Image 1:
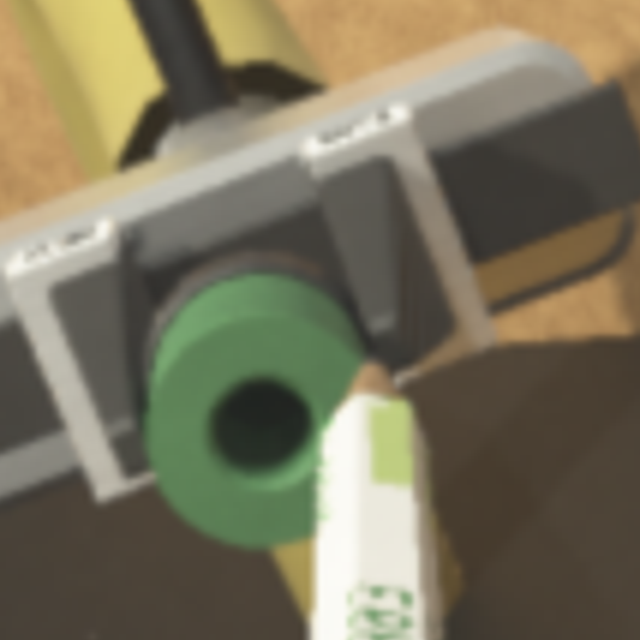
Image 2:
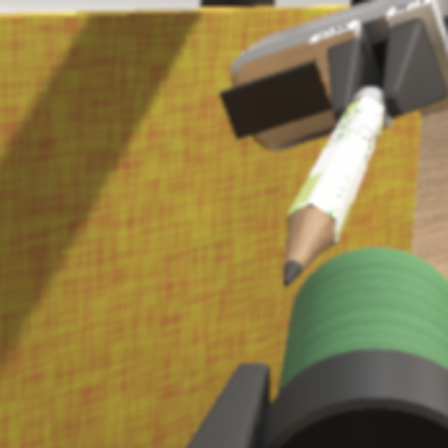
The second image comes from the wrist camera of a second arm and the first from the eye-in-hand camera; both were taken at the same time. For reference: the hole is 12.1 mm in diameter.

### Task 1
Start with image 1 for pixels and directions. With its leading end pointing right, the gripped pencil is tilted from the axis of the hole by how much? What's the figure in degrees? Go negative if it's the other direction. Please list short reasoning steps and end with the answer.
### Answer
Leading end at (372, 359)
50 mm back along its center line: (376, 542)
If it were straight, that would be at (410, 471)
The difference has a component of 32.9 px left
At about 10.84 px/mm, that's 32.9 / 10.84 = 3.0 mm
Its rear end leans asin(3.0 / 50) = 3° that way, so its leading end points right
So: 3

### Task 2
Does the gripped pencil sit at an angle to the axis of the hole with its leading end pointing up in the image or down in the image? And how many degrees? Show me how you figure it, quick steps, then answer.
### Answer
Leading end at (372, 359)
50 mm back along its center line: (376, 542)
If it were straight, that would be at (410, 471)
The difference has a component of 72.7 px down in the image
At about 10.57 px/mm, that's 72.7 / 10.57 = 6.9 mm
Its rear end leans asin(6.9 / 50) = 8° that way, so its leading end points up in the image
So: Up, 8°

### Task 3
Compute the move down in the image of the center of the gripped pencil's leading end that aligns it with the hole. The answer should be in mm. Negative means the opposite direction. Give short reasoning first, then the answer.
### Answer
Leading end at (372, 359), hole at (265, 432)
Gap along the axis ≈ 4.9 mm
Pushed straight in, it lands at (369, 350)
Its miss has a component of 80.4 px up in the image
Scale that way ≈ 8.37 px/mm
Offset = 80.4 / 8.37 = 9.6 mm
So: 9.6
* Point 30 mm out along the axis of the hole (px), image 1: (271, 502)
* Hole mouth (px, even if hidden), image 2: (375, 324)
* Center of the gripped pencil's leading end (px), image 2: (285, 283)
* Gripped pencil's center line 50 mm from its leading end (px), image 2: (331, 186)
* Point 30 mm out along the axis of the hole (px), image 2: (375, 236)
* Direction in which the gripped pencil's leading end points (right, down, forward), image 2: [-0.11, 0.17, -0.98]
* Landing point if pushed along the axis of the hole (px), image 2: (282, 300)
